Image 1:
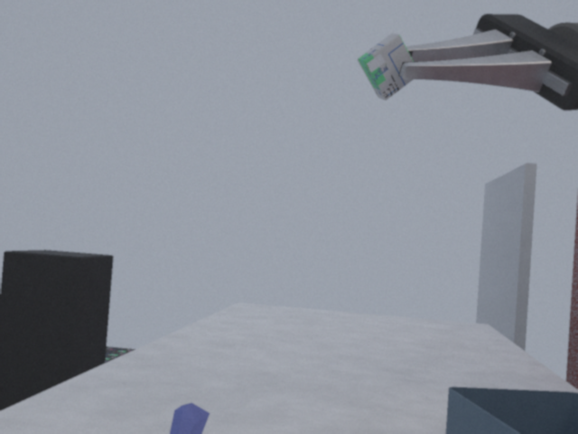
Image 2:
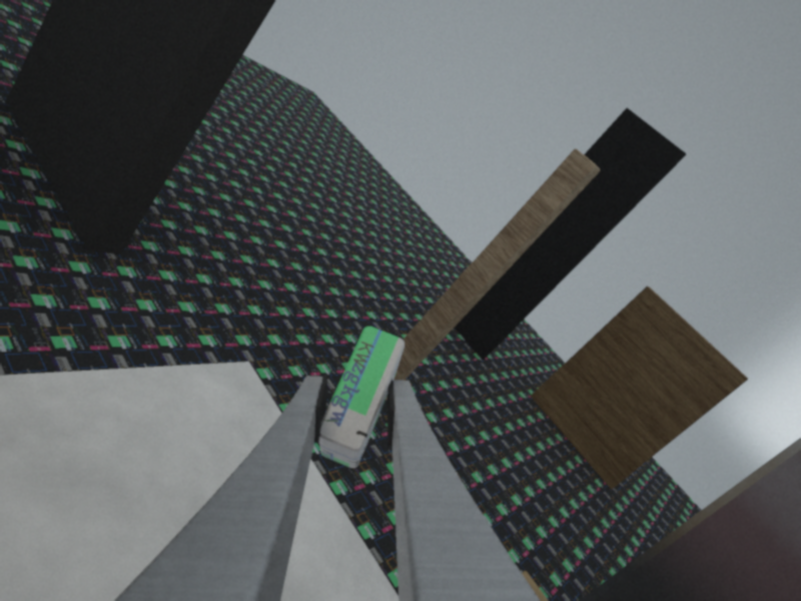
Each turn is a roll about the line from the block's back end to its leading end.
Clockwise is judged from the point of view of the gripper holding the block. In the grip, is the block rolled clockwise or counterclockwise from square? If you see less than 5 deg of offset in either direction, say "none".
clockwise
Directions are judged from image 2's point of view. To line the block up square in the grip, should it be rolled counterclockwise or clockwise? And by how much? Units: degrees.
20 deg counterclockwise
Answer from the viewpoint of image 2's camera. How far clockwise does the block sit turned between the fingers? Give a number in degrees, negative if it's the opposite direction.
20
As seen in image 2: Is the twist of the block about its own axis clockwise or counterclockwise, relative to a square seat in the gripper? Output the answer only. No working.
clockwise
